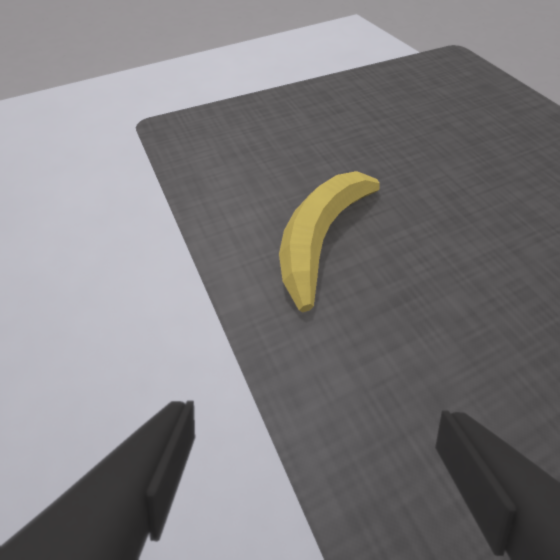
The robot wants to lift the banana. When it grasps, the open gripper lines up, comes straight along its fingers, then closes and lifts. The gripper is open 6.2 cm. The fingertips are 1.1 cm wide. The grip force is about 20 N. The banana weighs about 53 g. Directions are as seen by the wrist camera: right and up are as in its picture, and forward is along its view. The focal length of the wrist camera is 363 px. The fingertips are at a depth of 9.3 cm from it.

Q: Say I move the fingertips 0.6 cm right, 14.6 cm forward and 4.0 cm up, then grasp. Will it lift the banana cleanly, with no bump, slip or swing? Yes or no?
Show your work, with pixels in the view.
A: Open fingertips: (255, 273) and (350, 277)
Their height above the table: 1.0 cm
Way in: clear.
The fingers overlap it by 1.4 cm from their tips.
Width at the pads: 2.2 cm
Once gripped, the pads press on it about 5° from head-on.
Weight: about 53 g
Center of mass: (320, 221)
The pads can hold that.
Answer: Yes

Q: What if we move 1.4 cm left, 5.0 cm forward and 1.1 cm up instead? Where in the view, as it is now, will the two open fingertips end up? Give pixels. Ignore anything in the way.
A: (189, 342) and (346, 348)

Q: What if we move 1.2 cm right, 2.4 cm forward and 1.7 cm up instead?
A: (249, 336) and (443, 344)

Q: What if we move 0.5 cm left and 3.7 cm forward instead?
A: (205, 379) and (378, 386)

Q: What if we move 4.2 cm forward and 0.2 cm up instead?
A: (221, 370) and (388, 377)

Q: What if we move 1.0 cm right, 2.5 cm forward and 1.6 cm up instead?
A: (244, 338) and (435, 346)

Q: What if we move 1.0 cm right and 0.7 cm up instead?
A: (235, 390) and (478, 399)

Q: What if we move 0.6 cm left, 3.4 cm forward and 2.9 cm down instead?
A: (199, 464) and (376, 471)
